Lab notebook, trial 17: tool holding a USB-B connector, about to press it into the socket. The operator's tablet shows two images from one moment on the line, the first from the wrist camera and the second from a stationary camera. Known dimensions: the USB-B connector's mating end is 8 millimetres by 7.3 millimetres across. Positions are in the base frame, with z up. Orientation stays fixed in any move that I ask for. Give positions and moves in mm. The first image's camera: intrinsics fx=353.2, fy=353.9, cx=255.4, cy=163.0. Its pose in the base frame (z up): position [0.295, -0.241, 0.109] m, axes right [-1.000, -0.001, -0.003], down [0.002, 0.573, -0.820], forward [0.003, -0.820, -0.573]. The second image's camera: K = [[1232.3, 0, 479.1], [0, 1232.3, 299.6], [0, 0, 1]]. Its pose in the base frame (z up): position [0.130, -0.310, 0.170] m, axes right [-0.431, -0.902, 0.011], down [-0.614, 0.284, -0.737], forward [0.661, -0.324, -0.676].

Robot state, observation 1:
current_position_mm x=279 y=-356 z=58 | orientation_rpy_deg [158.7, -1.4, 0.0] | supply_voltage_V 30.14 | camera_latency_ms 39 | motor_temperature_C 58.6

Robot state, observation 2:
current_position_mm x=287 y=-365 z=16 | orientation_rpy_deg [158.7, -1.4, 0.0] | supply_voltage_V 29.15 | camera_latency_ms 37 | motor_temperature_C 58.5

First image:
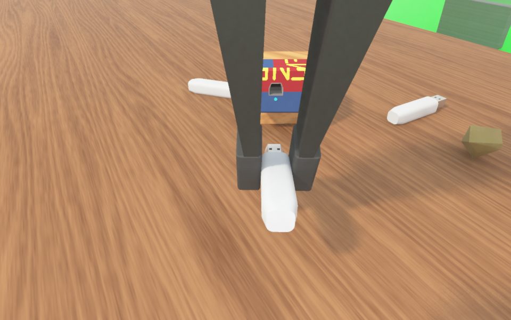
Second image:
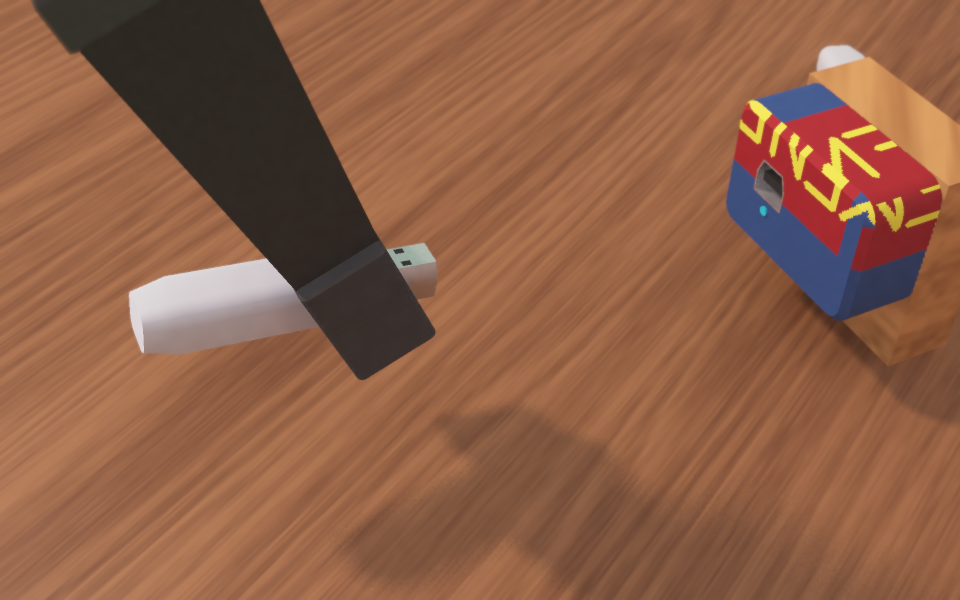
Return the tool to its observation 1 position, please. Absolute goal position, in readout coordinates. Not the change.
x=279 y=-356 z=58
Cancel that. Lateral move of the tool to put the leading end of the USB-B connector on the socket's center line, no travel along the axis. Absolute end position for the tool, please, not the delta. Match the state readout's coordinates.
x=283 y=-365 z=15
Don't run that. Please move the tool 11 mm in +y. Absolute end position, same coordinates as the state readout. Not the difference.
x=287 y=-354 z=16
